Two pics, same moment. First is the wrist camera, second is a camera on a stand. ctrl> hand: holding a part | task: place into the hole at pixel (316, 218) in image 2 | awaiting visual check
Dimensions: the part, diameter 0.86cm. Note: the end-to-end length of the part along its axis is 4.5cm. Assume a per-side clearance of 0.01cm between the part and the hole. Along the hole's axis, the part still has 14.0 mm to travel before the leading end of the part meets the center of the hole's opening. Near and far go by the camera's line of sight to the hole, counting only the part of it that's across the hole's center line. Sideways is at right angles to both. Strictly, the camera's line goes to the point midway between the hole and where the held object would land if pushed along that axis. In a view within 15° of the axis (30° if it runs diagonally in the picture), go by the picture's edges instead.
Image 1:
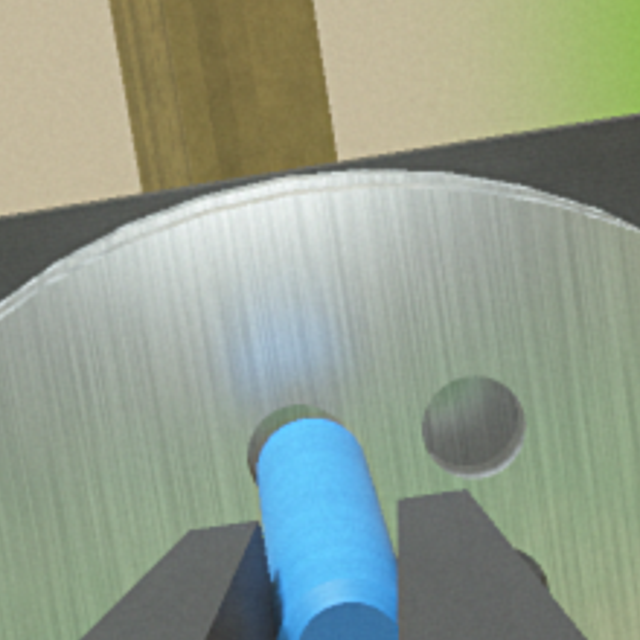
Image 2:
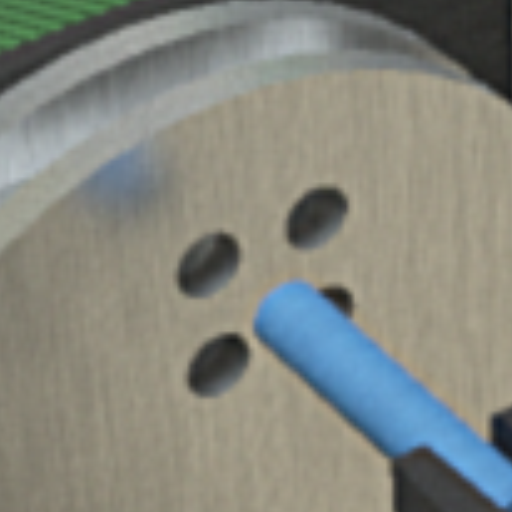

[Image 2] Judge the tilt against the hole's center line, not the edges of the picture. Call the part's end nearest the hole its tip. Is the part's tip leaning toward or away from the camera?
It's leaning toward the camera.
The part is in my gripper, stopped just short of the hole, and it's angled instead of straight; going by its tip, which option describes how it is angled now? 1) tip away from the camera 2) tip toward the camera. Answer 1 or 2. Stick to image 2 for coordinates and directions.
2
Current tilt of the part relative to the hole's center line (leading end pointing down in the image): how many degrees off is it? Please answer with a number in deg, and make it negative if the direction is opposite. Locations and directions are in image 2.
-1
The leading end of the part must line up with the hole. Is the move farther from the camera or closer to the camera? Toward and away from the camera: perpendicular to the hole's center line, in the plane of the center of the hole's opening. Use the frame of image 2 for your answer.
Farther
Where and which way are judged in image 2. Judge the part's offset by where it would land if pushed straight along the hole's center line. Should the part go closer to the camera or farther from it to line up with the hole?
Farther
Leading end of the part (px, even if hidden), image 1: (311, 468)
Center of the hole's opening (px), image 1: (474, 427)
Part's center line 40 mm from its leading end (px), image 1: (345, 627)
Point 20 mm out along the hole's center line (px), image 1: (503, 476)
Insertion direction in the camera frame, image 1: [-0.05, -0.21, 0.98]
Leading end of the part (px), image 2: (280, 308)
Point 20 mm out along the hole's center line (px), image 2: (414, 297)
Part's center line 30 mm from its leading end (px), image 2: (434, 448)
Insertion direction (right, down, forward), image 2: [-0.67, -0.45, 0.59]
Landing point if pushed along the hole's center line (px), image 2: (212, 251)
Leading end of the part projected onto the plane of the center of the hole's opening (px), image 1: (304, 435)
